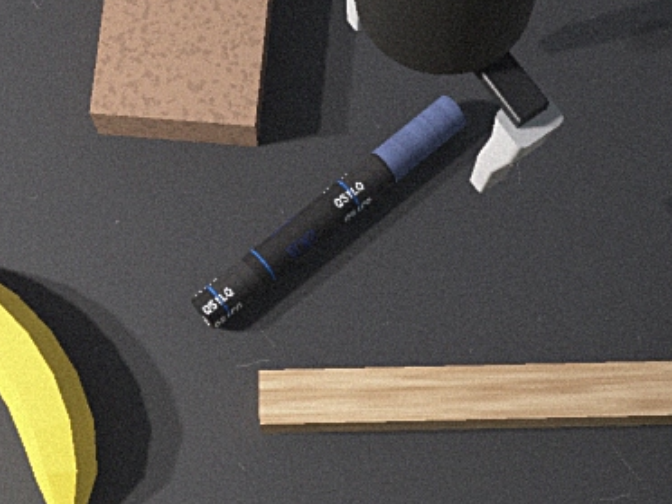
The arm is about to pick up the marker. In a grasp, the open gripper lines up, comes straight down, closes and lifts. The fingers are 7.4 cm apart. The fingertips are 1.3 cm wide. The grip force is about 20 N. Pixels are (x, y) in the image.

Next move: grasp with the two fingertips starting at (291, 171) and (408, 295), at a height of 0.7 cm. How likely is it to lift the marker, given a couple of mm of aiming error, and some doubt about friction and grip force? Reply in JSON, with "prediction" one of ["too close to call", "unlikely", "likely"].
{"prediction": "likely"}
